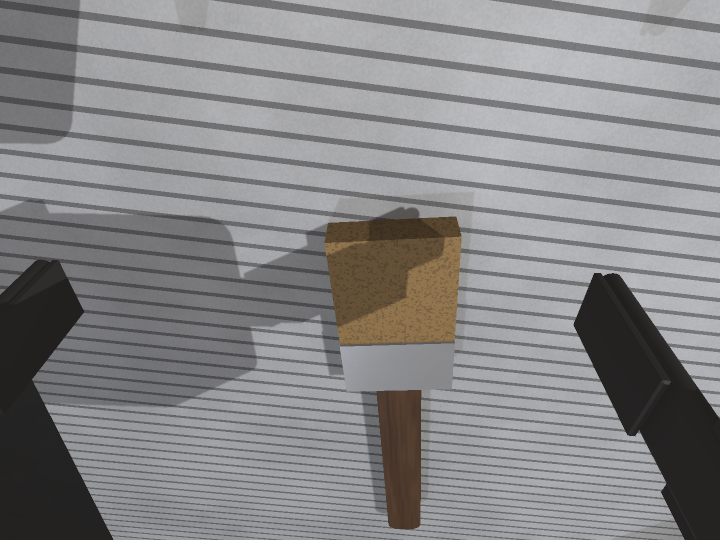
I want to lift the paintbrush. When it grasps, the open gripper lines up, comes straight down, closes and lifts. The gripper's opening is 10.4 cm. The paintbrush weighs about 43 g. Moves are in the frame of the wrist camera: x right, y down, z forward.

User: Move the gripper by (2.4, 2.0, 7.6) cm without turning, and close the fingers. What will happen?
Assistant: It's held firmly, and lifts cleanly.
